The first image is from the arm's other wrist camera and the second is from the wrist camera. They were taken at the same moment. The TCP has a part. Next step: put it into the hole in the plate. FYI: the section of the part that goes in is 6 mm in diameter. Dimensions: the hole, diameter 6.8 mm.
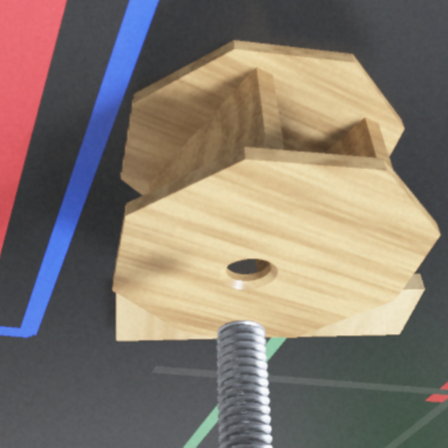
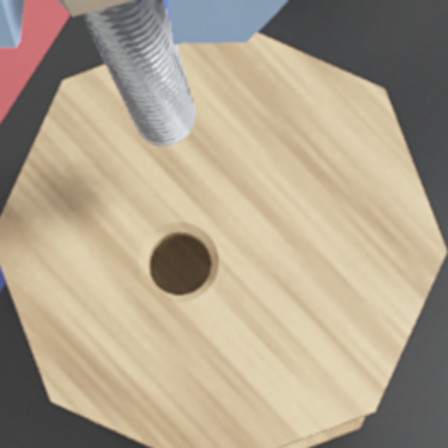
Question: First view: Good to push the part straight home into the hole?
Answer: No. Swing the part's rear end 2 degrees right, pivoting on its tip. Shift the part 1.7 mm right and 10.1 mm away from the camera. Then slide it straight in.
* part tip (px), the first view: [240, 330]
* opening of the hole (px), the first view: [249, 274]
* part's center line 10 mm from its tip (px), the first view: [244, 419]
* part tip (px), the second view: [164, 115]
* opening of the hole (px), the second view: [178, 261]
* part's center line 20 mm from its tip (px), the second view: [122, 5]
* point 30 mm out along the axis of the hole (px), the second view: [138, 162]
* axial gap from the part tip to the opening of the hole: 13.1 mm
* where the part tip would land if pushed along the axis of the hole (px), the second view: [179, 165]
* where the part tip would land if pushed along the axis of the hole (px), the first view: [233, 236]
